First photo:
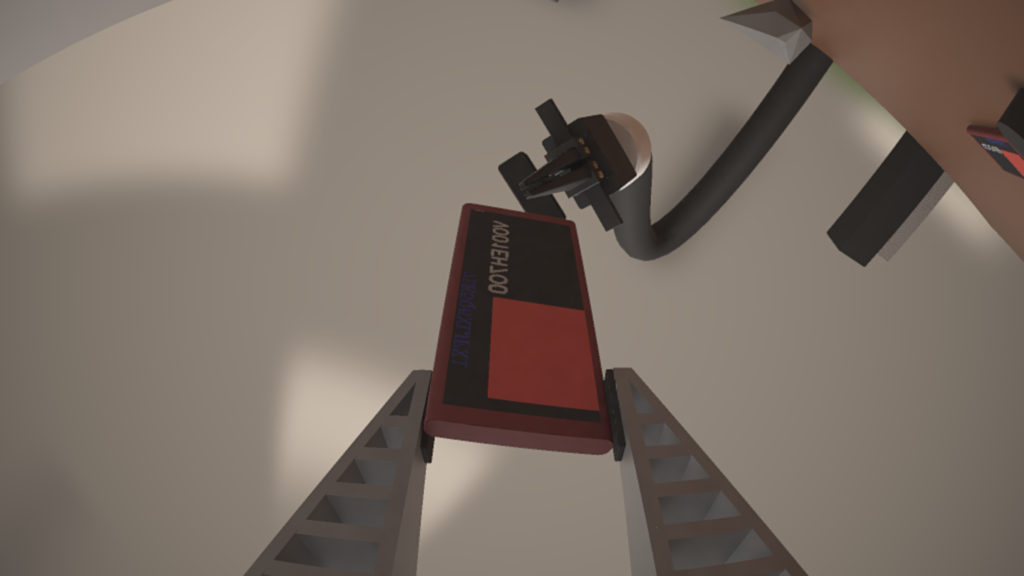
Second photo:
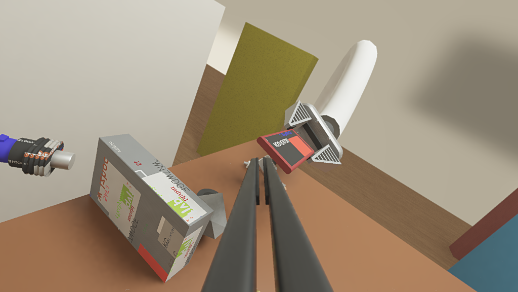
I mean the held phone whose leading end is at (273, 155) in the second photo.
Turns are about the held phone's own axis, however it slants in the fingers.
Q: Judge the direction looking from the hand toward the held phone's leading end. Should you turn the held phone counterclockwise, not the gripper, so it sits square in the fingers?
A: yes

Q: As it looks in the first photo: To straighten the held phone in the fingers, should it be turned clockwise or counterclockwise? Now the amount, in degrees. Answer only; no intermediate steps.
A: counterclockwise, 12°

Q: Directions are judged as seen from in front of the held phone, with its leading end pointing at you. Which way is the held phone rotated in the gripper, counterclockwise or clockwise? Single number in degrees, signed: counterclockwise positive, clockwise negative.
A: 12
